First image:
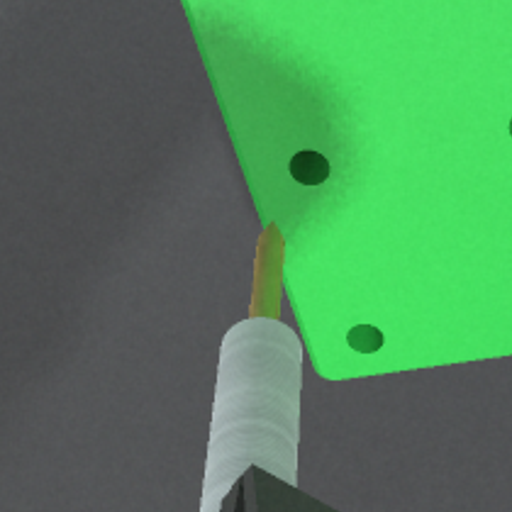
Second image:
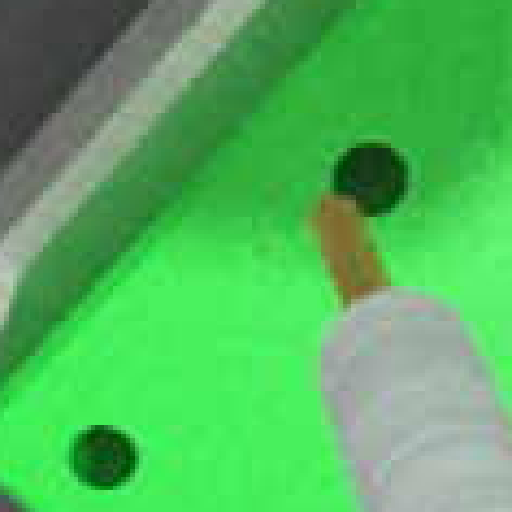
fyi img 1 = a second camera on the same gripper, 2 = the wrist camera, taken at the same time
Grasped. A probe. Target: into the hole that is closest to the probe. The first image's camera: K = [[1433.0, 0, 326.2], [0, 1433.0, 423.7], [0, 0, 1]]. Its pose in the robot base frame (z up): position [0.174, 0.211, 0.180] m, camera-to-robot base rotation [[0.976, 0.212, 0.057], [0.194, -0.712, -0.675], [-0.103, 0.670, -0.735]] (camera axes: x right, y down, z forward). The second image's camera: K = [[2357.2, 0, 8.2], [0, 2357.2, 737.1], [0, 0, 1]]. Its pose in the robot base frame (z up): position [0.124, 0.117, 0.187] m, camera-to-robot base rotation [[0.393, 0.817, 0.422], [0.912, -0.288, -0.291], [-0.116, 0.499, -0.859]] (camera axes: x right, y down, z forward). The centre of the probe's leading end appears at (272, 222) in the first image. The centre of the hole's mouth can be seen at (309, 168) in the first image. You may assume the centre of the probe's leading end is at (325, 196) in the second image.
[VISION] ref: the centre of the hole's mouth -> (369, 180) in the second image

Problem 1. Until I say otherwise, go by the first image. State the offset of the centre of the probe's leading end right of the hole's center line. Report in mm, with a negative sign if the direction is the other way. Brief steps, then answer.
Tip at (272, 222), hole at (309, 168)
Gap along the axis ≈ 11.3 mm
Pushed straight in, it lands at (283, 176)
Its miss has a component of 23.8 px left
Scale that way ≈ 7.25 px/mm
Offset = 23.8 / 7.25 = 3.3 mm
Final answer: -3.3
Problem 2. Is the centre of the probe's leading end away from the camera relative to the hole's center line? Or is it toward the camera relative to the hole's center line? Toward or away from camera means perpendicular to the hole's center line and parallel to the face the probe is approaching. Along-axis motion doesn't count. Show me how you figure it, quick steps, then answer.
The first image: tip at (272, 222), hole at (309, 168)
The second image: tip at (325, 196), hole at (369, 180)
Let g be the gap along the axis, d the offset away from the first image's camera, and s the offset to the right in the first image
s ≈ -3.3 mm
In the first image it looks 8.0 mm out along the axis: 0.54 g + 0.84 d + 0.01 s = 8.0
In the second image it looks -3.1 mm across the axis (right is positive): -0.96 d + 0.27 s = -3.1
Solving: g = 11.3 mm, d = 2.3 mm
Final answer: Away
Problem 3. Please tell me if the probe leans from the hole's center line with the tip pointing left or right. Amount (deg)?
4° left
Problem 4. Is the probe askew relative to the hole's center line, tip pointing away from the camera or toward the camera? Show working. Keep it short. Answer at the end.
If it were straight, the probe would be seen about 35° from end-on
It's seen about 29° from end-on
Its rear end leans 35 - 29 = 6° toward the camera, so its tip points away from the camera
Final answer: Away
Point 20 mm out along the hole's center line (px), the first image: (292, 252)
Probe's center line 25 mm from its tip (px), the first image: (263, 324)
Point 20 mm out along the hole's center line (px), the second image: (374, 267)
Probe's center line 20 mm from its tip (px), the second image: (367, 298)
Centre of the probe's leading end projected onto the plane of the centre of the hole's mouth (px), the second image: (325, 151)
